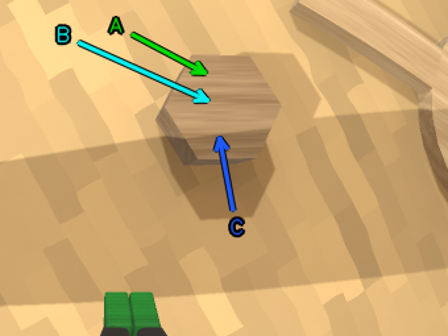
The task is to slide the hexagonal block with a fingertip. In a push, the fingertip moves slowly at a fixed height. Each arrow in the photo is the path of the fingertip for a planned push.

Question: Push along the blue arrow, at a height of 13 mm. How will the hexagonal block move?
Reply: It slides along with almost no turn.
